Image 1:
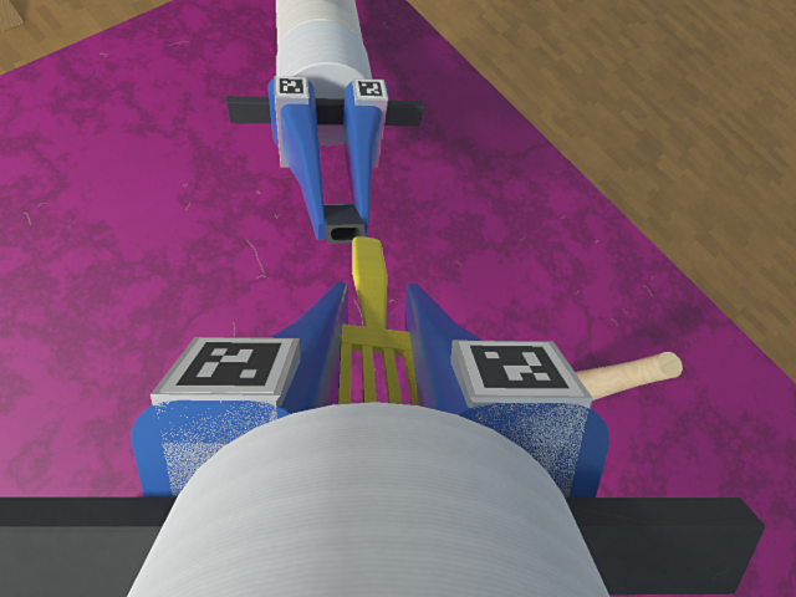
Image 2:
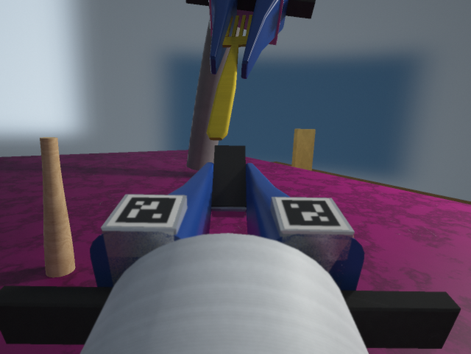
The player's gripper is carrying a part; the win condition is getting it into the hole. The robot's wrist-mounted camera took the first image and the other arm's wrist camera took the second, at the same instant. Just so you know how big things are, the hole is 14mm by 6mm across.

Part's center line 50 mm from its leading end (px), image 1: [370, 282]
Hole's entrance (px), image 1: [345, 234]
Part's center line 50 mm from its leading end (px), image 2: [228, 79]
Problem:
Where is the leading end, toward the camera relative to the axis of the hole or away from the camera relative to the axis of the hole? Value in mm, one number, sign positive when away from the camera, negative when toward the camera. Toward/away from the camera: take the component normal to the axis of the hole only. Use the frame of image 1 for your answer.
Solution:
3.6
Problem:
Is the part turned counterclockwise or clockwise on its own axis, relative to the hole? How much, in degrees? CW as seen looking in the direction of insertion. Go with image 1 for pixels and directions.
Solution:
Clockwise, 8°
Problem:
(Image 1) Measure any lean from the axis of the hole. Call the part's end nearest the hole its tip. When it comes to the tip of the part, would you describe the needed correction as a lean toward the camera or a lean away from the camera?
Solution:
Toward
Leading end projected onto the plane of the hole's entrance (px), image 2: [215, 150]
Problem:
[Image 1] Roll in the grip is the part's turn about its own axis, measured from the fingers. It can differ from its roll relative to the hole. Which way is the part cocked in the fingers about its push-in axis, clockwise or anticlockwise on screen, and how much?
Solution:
clockwise, 8°
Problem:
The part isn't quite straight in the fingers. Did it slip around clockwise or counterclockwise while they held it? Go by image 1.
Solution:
It slipped around clockwise, 8 degrees.
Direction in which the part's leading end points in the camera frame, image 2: [-0.13, 0.85, -0.50]
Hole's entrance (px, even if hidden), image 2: [229, 150]
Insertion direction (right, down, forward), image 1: [-0.20, -0.41, 0.89]
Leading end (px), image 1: [366, 240]
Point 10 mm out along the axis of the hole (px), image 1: [348, 240]
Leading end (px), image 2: [215, 138]
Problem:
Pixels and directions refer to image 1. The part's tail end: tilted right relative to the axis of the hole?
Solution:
No
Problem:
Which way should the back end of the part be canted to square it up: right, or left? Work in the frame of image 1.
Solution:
It should be canted right.
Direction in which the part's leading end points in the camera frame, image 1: [-0.08, -0.39, 0.92]
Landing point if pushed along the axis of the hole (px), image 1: [364, 234]
